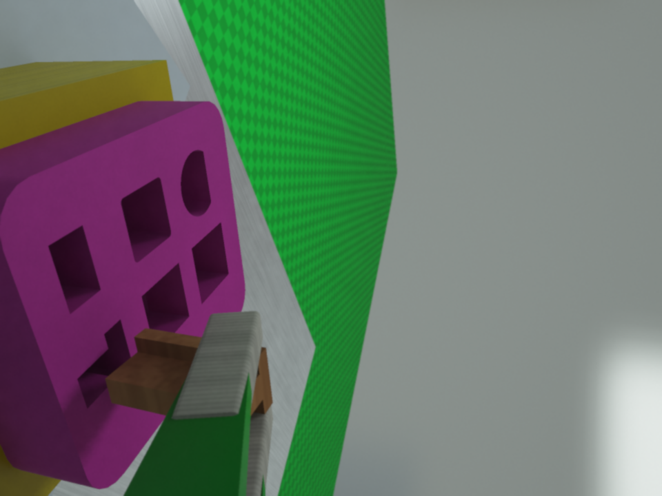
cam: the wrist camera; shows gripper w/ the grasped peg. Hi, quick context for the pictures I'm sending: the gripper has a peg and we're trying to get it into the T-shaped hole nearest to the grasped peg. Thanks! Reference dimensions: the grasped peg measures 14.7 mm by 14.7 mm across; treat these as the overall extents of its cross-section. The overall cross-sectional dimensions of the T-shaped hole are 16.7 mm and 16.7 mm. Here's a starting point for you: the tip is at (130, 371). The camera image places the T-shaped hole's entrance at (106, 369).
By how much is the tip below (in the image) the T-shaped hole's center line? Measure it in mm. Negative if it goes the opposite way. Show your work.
Tip at (130, 371), T-shaped hole at (106, 369)
Gap along the axis ≈ 5.7 mm
Pushed straight in, it lands at (110, 368)
Its miss has a component of 1.9 px toward the top of the picture
Scale that way ≈ 4.51 px/mm
Offset = 1.9 / 4.51 = 0.4 mm
Answer: -0.4

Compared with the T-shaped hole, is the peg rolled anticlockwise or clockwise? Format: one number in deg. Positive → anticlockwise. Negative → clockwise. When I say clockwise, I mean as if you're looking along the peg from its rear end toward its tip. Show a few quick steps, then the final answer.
Across its tip, its midline runs from (124, 344) to (137, 397)
Matched to the T-shaped hole, that would run from (122, 345) to (138, 396)
So it's rolled about 4° clockwise
Answer: -4

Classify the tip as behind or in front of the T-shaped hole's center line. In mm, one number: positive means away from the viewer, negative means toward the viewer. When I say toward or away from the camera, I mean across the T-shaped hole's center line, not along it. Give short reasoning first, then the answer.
Tip at (130, 371), T-shaped hole at (106, 369)
Gap along the axis ≈ 5.7 mm
Pushed straight in, it lands at (110, 368)
Its miss has a component of 3.0 px away from the viewer
Scale that way ≈ 2.66 px/mm
Offset = 3.0 / 2.66 = 1.1 mm
Answer: +1.1

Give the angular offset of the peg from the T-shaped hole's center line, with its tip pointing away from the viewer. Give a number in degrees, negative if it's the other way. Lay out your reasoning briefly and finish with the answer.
Tip at (130, 371)
30 mm back along its center line: (245, 394)
If it were straight, that would be at (251, 391)
The difference has a component of 4.3 px toward the viewer
At about 1.72 px/mm, that's 4.3 / 1.72 = 2.5 mm
Its rear end leans asin(2.5 / 30) = 5° that way, so its tip points away from the viewer
Answer: +5
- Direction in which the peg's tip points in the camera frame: [-0.93, -0.08, 0.35]
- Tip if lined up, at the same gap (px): (127, 372)
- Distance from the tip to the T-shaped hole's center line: 1.2 mm
